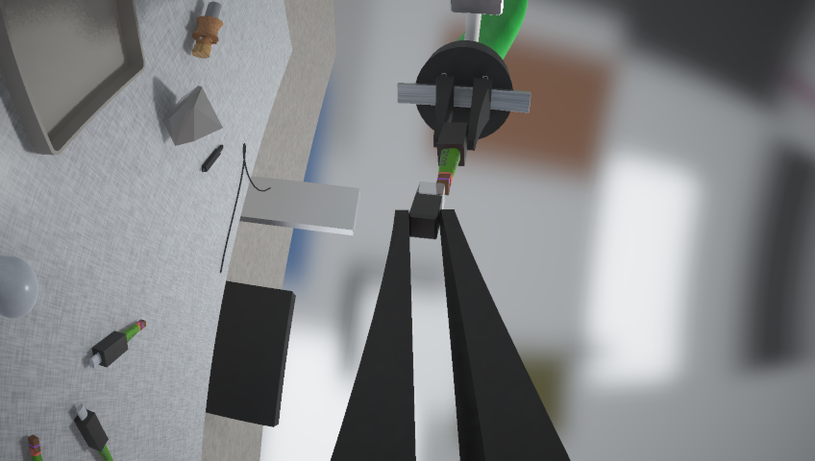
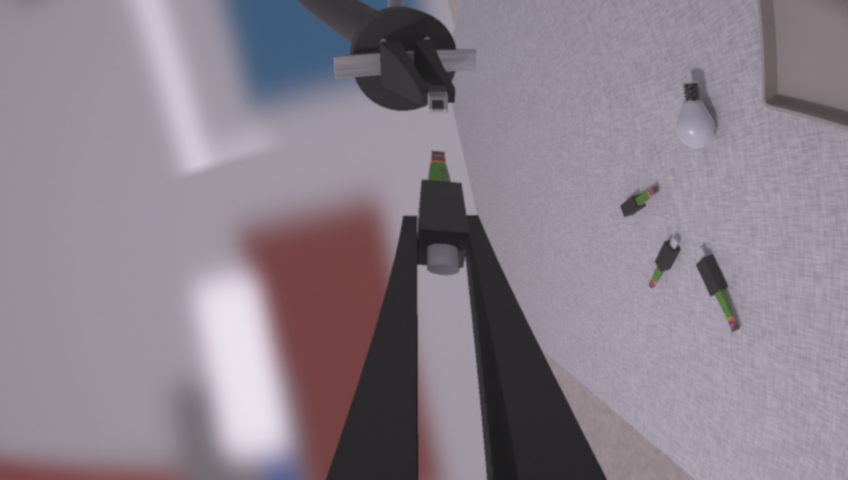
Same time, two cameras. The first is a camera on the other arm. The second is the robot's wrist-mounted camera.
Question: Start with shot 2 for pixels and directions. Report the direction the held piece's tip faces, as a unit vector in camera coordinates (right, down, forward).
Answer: [0.01, -0.57, 0.82]
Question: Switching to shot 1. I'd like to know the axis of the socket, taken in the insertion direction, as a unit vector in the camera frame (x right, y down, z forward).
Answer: [-0.18, 0.57, -0.80]
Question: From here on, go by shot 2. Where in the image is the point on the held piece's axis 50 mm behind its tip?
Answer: (440,212)
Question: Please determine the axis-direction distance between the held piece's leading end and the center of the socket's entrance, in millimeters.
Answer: 29.9 mm
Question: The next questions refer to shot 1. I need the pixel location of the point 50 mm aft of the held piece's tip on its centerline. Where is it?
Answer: (452,146)
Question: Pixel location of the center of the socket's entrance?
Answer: (432,193)
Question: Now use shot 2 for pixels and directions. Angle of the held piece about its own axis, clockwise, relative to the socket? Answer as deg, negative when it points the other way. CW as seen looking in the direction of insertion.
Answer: 5
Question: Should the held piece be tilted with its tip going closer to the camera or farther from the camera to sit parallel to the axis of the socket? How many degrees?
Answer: closer, 1°
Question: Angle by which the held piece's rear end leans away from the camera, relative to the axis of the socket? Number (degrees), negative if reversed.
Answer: -1
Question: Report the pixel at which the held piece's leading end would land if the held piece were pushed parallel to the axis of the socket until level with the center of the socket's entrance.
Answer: (435,133)
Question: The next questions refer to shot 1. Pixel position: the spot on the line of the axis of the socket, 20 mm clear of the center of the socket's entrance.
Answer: (438,170)
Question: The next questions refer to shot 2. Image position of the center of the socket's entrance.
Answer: (438,105)
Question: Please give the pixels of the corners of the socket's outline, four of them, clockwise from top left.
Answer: (432,100), (444,100), (444,111), (432,111)
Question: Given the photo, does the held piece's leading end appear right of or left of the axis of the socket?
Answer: left
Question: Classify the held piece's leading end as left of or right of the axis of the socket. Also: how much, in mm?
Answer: left, 2.8 mm
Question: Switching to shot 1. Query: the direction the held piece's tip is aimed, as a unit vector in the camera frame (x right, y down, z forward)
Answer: [-0.20, 0.58, -0.79]
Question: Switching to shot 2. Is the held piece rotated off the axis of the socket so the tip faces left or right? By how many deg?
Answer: right, 1°
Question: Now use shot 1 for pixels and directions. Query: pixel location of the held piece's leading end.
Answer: (442,190)
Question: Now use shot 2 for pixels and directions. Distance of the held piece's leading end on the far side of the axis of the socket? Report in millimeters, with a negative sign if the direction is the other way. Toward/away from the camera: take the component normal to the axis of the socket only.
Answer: 15.1
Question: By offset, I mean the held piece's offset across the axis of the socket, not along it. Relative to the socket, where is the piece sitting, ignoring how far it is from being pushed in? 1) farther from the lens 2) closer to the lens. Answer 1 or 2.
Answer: 1
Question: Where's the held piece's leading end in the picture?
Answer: (437,156)
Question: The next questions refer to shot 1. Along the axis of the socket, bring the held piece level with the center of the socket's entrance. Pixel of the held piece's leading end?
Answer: (434,225)
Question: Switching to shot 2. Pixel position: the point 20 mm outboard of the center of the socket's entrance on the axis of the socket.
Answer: (439,118)
